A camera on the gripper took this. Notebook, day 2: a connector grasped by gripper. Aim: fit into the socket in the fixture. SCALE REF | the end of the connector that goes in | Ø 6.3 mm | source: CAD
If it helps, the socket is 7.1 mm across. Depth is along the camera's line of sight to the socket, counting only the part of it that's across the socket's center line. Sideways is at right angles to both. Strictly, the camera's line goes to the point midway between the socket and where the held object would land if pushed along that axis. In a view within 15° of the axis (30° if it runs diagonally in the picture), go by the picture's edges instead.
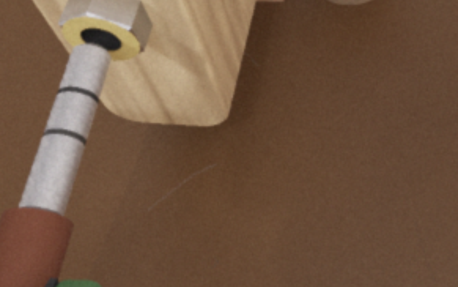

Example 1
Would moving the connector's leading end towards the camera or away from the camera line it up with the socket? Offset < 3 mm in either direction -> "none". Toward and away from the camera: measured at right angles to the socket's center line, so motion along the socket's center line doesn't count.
none
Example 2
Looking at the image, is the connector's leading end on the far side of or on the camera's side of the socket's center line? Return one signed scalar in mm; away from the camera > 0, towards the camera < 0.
-0.1
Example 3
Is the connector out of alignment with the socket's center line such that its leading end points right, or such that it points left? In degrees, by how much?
Left, 2°
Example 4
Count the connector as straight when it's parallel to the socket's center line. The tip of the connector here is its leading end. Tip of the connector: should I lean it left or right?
Right.
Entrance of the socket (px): (101, 39)
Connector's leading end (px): (93, 50)
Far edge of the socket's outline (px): (97, 49)
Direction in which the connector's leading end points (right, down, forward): [0.04, -0.83, 0.56]
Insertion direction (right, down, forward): [0.08, -0.82, 0.57]
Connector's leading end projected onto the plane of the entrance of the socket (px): (98, 38)
